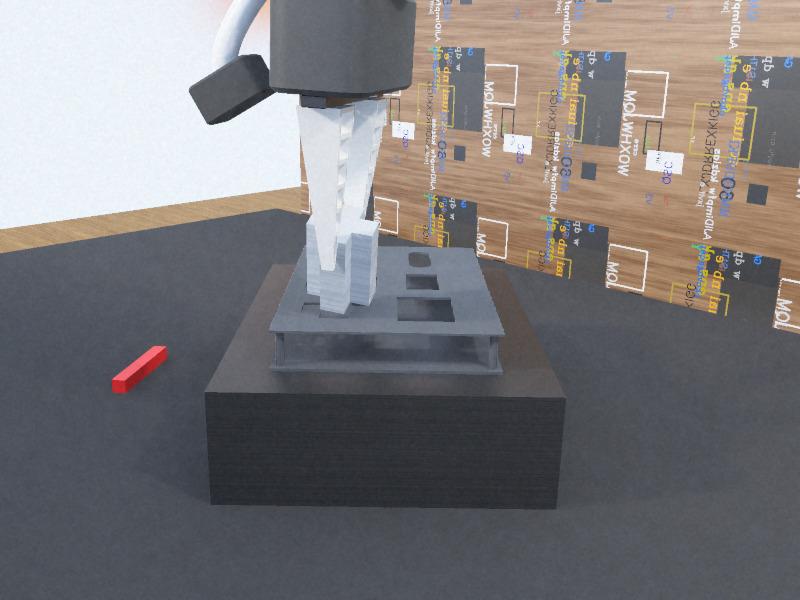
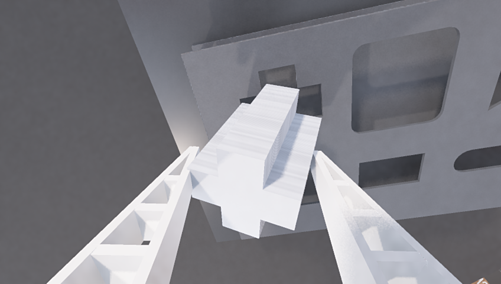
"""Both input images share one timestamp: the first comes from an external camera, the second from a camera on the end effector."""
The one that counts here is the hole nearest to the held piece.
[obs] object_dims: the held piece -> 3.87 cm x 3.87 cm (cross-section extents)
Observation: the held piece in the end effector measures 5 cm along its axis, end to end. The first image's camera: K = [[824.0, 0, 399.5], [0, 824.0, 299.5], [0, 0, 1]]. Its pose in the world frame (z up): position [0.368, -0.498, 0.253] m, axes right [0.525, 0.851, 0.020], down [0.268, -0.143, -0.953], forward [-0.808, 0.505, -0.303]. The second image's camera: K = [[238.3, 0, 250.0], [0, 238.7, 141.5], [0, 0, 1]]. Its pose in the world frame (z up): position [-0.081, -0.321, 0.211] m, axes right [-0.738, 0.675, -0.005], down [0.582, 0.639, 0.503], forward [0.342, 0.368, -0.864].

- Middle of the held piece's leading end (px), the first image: (341, 292)
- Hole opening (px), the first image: (336, 307)
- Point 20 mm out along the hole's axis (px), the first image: (336, 276)
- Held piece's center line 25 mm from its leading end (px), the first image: (342, 258)
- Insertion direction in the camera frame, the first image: [-0.02, 0.95, 0.30]
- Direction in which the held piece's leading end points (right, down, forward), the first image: [-0.06, 0.78, 0.62]
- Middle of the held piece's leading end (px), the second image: (278, 123)
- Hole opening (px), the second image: (281, 107)
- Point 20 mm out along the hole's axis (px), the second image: (286, 124)
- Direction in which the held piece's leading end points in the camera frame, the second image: [0.35, -0.56, 0.75]
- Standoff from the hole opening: 1.06 cm
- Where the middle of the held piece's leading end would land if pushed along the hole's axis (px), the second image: (276, 114)
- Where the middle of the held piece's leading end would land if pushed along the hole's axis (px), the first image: (341, 309)

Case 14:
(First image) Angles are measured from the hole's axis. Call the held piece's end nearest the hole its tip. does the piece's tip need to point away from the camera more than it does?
no

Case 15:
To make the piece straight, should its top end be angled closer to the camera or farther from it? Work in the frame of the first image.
It should be angled farther from the camera.

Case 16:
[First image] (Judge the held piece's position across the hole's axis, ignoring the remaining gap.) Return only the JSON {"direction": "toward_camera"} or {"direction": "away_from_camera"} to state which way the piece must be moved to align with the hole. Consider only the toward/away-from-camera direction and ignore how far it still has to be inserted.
{"direction": "away_from_camera"}

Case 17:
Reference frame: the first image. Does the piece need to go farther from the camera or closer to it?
Farther from the camera, by 3.5 mm.

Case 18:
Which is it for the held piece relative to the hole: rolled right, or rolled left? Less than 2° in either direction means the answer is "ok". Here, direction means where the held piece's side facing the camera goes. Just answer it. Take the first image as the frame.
Left

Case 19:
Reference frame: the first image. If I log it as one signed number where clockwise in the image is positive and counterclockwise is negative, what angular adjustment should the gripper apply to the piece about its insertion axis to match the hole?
-14°

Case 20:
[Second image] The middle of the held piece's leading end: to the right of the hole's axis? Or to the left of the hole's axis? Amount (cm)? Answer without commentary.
0.35 cm left

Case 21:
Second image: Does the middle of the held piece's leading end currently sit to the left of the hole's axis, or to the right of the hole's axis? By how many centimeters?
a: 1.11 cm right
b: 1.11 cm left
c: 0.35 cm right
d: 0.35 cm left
d
